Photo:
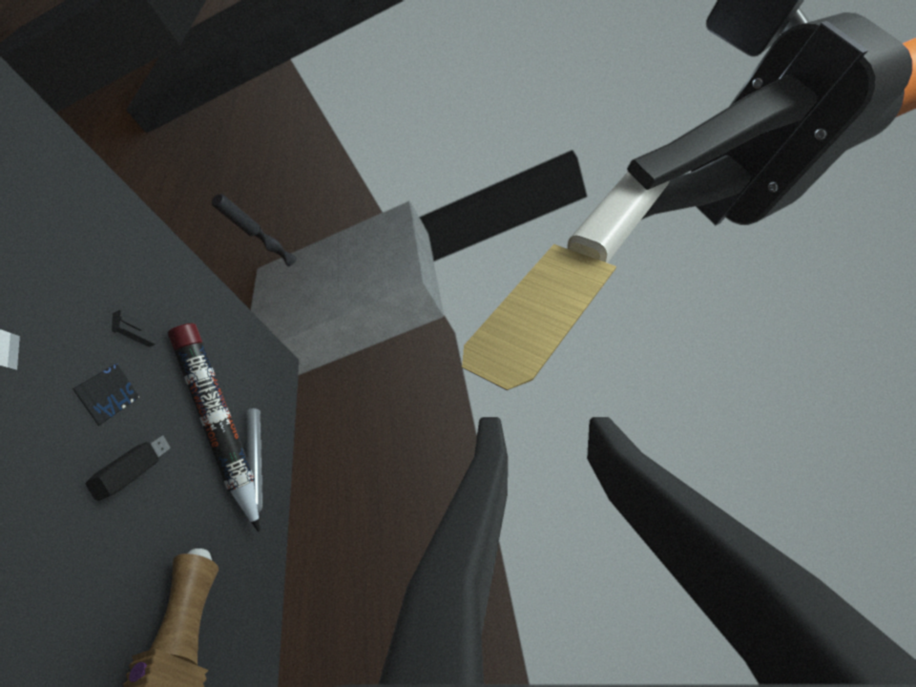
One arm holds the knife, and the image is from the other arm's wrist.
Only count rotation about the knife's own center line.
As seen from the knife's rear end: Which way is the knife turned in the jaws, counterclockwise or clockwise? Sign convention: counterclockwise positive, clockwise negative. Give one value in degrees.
-18
